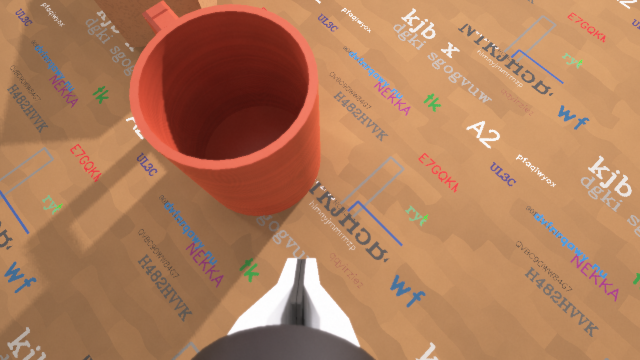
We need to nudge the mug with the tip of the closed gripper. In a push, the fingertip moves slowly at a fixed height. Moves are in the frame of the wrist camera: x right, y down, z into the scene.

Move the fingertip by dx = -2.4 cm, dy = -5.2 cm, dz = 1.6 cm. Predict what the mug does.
It slides along with almost no turn.
